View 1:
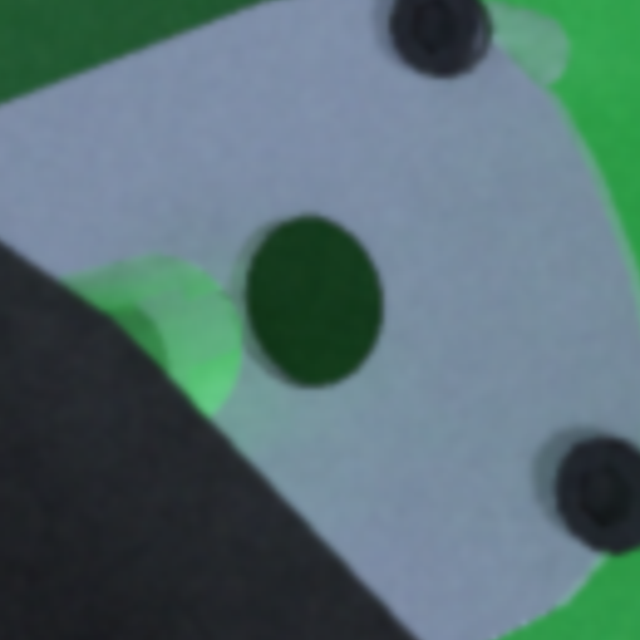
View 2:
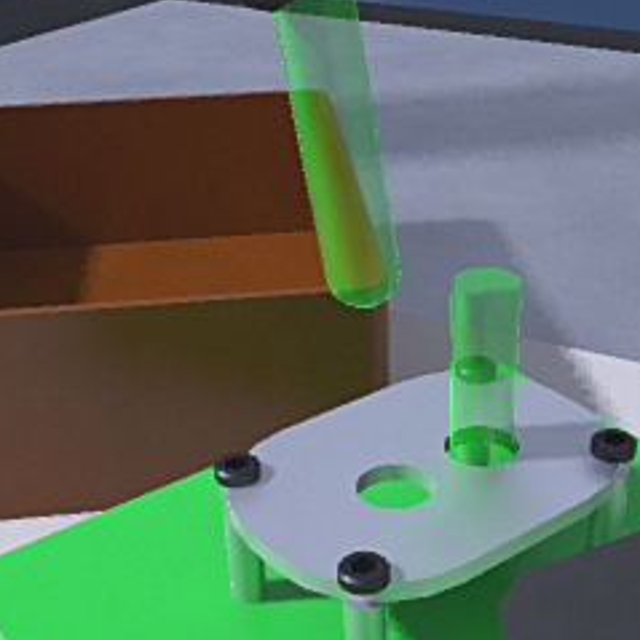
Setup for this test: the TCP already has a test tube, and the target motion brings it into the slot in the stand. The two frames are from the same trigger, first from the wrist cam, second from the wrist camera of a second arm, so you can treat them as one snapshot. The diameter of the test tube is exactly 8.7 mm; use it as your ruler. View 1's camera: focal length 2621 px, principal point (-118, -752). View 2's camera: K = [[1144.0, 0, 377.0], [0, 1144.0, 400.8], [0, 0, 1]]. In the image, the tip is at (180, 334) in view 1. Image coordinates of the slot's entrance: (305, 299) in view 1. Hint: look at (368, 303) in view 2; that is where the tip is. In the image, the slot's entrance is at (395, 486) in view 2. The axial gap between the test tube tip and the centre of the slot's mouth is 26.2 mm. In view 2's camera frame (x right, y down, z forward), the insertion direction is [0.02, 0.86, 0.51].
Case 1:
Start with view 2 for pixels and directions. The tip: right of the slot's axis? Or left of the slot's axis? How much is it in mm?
left, 3 mm

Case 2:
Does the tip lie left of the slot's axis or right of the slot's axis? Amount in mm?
left, 3 mm

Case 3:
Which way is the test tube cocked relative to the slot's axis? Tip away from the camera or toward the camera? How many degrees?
toward, 1 degree

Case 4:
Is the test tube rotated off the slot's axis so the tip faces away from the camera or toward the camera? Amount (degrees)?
toward, 1 degree

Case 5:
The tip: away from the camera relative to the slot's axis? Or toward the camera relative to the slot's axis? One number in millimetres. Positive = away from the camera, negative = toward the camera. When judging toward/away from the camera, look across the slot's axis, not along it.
0
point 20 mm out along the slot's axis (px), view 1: (181, 304)
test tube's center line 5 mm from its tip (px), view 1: (154, 344)
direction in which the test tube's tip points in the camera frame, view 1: [0.37, 0.27, 0.89]
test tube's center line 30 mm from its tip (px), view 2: (322, 49)
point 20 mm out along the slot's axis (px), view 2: (393, 350)
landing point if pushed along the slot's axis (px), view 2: (373, 484)
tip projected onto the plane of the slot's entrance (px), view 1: (344, 324)

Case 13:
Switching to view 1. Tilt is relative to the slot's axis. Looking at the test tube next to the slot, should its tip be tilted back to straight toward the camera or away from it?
Its tip should be tilted back toward the camera.
